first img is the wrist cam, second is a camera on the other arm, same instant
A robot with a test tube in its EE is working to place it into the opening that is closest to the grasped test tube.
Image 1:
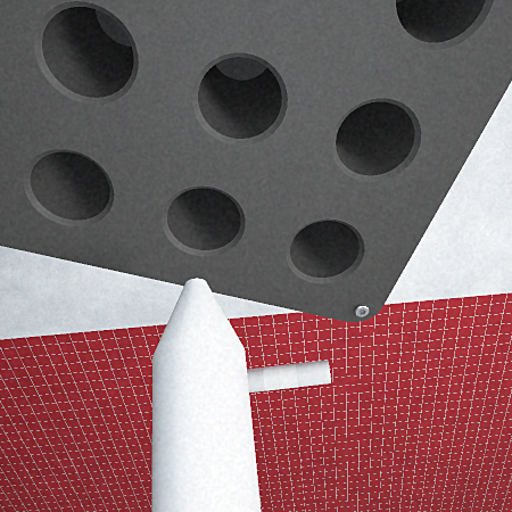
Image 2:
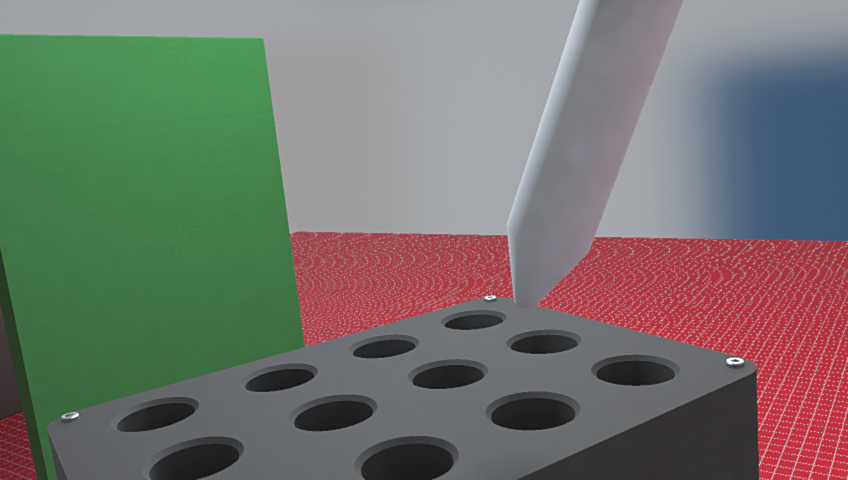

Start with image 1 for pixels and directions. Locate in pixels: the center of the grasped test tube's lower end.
(195,283)
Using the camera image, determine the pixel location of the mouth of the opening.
(203,222)
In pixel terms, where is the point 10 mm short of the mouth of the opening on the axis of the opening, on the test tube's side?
(200,246)
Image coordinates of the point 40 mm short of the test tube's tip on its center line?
(206,498)
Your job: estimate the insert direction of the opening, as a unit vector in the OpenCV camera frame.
[-0.04, -0.54, 0.84]
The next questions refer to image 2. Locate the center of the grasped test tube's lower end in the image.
(524,304)
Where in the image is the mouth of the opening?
(532,409)
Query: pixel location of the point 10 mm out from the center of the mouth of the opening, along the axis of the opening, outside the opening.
(528,365)
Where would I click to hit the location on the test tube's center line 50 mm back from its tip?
(605,71)
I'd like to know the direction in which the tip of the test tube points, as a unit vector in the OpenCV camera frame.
[-0.26, 0.90, 0.34]
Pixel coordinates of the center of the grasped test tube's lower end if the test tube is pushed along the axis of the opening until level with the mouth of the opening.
(532,409)
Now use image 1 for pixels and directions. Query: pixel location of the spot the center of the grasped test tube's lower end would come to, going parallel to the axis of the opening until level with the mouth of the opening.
(203,222)
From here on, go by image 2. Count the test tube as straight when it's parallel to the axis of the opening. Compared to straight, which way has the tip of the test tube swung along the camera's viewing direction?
Away from the camera
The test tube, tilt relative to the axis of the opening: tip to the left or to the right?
left
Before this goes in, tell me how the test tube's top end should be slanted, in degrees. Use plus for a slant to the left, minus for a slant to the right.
+22°
